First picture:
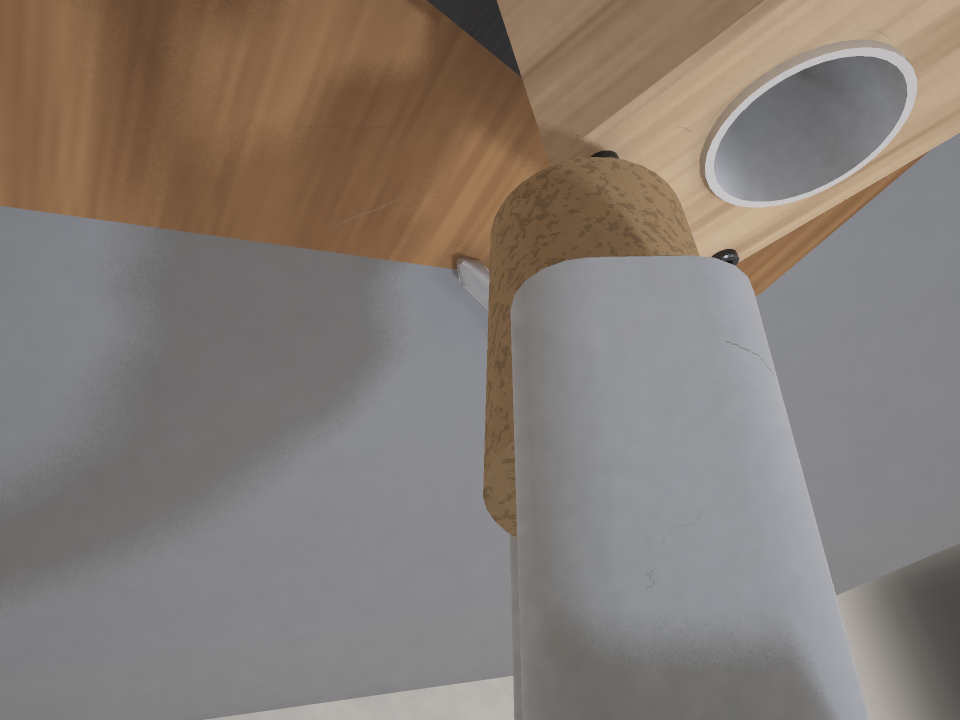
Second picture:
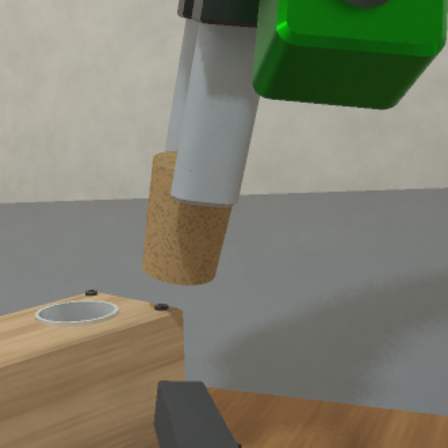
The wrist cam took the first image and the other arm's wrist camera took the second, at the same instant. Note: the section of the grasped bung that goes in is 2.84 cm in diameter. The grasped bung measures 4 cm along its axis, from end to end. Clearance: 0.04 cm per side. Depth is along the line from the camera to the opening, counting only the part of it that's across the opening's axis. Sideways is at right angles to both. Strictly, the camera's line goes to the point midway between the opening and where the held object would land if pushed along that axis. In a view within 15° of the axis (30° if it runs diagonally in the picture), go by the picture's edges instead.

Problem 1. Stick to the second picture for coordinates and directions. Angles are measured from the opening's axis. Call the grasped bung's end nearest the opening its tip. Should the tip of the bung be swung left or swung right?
It should be swung right.

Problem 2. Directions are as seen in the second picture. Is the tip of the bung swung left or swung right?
It's swung left.

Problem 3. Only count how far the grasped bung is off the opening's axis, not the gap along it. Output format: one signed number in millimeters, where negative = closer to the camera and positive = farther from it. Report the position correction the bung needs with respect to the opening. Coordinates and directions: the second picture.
1

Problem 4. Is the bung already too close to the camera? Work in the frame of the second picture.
Yes

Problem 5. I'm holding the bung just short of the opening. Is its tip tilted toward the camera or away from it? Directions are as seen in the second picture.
Away from the camera.

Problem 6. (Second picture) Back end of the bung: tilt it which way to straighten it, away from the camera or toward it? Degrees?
Away from the camera, 11°
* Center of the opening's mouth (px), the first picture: (808, 136)
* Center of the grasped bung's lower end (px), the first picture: (586, 238)
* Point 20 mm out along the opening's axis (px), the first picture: (864, 237)
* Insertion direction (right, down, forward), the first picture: [-0.20, -0.85, 0.49]
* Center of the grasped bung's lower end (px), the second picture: (178, 270)
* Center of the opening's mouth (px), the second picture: (76, 311)
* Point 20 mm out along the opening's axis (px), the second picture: (72, 259)
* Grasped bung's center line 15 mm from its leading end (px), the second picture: (184, 231)
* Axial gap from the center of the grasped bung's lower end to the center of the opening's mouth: 13 mm
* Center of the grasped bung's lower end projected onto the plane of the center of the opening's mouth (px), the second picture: (179, 305)
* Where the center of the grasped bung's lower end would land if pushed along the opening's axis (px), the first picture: (562, 167)

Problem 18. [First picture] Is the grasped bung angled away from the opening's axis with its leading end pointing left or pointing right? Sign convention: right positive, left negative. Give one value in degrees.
4

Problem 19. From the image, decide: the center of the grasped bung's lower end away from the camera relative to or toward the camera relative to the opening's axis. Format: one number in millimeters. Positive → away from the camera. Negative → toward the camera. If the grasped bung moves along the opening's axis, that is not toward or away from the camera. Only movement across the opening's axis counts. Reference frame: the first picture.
-19
